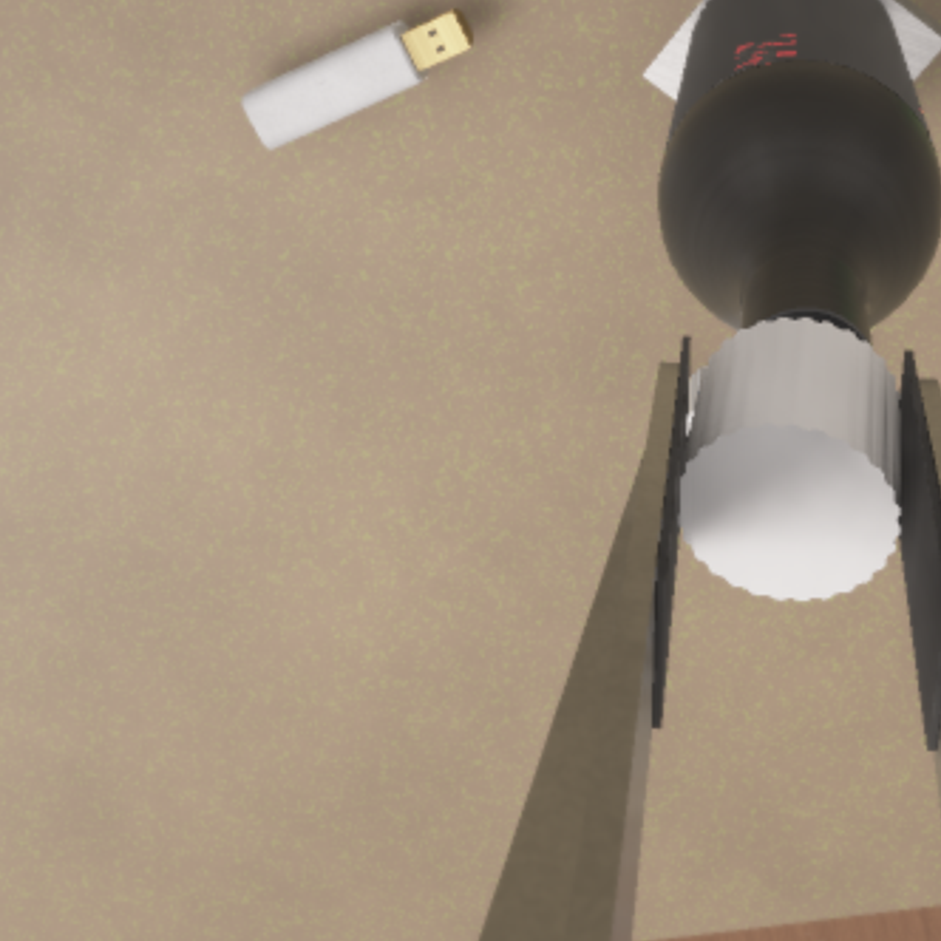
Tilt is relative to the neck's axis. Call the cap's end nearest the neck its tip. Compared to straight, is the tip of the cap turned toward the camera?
Yes

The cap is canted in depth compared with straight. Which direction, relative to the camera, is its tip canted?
Toward the camera

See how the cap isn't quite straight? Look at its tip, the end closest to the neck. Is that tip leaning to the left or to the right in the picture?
Right

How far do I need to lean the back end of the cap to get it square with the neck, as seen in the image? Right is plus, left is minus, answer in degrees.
5°

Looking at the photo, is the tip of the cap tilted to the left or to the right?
To the right.

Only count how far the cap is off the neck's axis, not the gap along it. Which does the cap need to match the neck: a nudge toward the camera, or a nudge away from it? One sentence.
It needs a nudge away from the camera.

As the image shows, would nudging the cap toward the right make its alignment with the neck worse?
No
